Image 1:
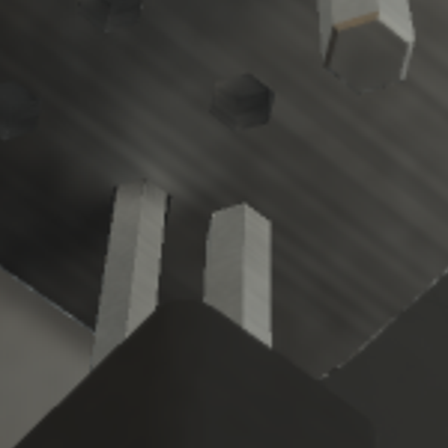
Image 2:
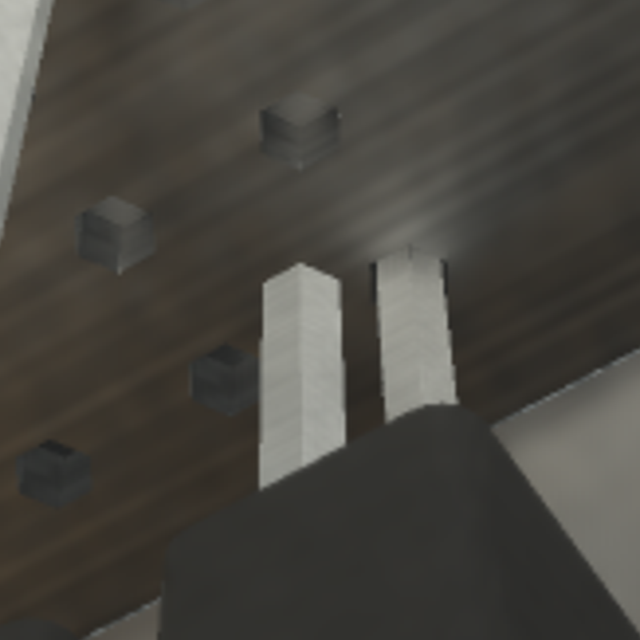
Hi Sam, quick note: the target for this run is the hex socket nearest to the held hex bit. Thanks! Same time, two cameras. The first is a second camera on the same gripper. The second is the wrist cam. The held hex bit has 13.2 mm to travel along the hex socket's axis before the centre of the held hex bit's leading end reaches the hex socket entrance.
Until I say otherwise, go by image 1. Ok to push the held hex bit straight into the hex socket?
Yes. It's lined up and straight, so slide it straight in.
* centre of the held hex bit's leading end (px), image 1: [238, 228]
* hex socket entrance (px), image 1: [242, 103]
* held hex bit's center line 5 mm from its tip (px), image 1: [237, 285]
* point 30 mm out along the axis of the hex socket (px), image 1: [234, 447]
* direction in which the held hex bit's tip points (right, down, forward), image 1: [-0.01, -0.41, 0.91]
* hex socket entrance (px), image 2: [299, 130]
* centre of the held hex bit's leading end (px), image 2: [302, 297]
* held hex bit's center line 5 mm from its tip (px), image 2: [302, 373]
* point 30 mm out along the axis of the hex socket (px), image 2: [303, 586]
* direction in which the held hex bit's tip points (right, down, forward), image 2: [-0.01, -0.41, 0.91]
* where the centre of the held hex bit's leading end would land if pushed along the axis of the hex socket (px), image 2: [300, 132]
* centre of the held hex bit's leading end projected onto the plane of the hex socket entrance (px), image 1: [241, 103]
